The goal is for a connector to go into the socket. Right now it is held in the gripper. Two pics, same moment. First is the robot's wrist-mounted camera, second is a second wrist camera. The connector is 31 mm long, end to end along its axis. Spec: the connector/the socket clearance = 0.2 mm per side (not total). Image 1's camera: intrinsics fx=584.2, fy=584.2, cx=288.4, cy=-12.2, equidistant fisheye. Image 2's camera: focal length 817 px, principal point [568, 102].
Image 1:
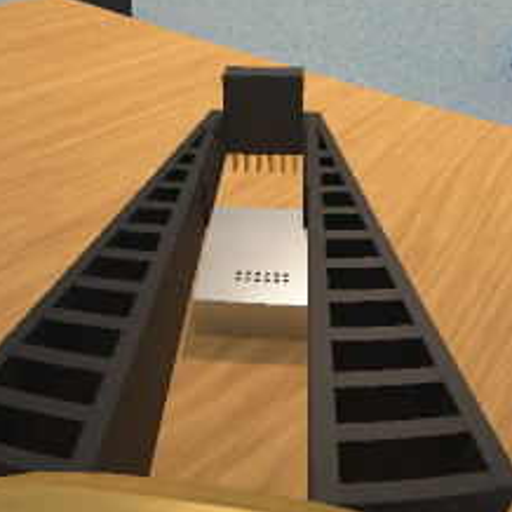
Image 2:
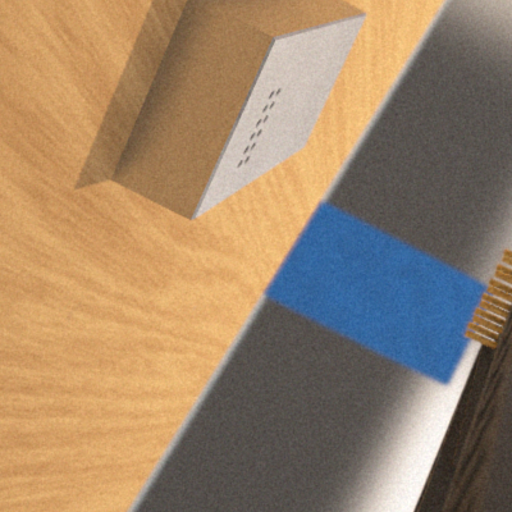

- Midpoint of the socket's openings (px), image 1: [262, 277]
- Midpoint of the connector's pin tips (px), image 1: [265, 169]
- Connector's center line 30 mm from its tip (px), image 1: [263, 73]
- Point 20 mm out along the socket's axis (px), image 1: [263, 235]
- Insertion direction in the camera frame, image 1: [-0.04, 0.98, 0.22]
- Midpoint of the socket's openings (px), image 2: [259, 127]
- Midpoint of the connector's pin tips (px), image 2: [484, 291]
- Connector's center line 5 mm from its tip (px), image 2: [507, 302]
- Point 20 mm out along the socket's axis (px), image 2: [341, 169]
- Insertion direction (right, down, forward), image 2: [-0.88, -0.46, -0.04]
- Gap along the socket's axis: 59.5 mm
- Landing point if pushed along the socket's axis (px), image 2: [215, 153]
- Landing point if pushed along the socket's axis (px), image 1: [262, 312]

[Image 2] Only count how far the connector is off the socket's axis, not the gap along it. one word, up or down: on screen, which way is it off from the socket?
down

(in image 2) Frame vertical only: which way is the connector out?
Toward the bottom

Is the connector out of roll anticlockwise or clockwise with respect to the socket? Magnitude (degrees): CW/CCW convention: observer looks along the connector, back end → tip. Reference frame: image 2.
Clockwise, 0.3°

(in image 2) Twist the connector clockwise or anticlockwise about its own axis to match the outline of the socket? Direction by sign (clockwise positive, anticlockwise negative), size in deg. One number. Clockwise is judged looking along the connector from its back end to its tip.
-0.3

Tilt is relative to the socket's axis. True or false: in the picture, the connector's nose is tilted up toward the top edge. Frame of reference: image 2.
False

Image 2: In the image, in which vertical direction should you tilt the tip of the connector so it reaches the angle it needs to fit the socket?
Up

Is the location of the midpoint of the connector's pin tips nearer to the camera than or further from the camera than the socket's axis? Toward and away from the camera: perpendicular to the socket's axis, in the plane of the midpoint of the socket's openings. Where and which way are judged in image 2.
Nearer

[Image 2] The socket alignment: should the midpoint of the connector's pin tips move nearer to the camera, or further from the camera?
Further

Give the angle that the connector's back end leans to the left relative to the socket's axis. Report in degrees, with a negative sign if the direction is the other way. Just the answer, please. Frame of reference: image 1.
2.0

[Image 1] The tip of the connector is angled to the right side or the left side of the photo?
It is angled to the right side.

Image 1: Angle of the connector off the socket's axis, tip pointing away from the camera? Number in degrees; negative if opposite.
-1.6
